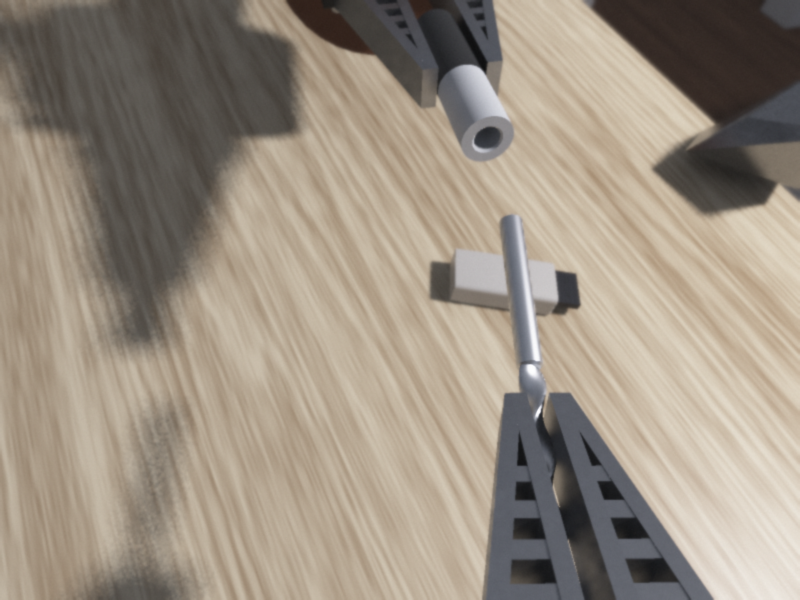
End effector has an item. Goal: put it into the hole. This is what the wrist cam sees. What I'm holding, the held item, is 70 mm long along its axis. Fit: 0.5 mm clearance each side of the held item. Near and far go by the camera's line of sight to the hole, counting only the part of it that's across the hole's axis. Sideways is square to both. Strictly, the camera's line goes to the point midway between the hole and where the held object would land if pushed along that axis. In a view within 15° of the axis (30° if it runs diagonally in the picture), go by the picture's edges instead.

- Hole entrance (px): [487, 139]
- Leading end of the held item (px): [510, 220]
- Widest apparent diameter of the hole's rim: 28 px
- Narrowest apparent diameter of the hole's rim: 21 px
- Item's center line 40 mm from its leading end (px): [536, 416]
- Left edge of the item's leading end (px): [501, 222]
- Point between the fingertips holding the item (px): [533, 413]
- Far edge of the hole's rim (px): [492, 148]
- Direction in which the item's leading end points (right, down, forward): [-0.01, -0.86, 0.52]
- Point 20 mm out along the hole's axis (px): [520, 206]
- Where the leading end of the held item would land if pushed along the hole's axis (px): [485, 166]

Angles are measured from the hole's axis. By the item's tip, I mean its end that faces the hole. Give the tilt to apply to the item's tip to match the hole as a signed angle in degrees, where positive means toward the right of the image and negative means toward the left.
-14°

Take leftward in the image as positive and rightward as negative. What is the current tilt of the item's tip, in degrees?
-14°

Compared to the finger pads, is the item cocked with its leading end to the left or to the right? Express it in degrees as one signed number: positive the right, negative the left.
0

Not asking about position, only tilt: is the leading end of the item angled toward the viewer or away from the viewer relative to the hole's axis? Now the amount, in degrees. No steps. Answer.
Toward, 1 deg

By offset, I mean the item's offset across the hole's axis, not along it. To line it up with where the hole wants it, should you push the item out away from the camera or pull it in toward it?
Pull in
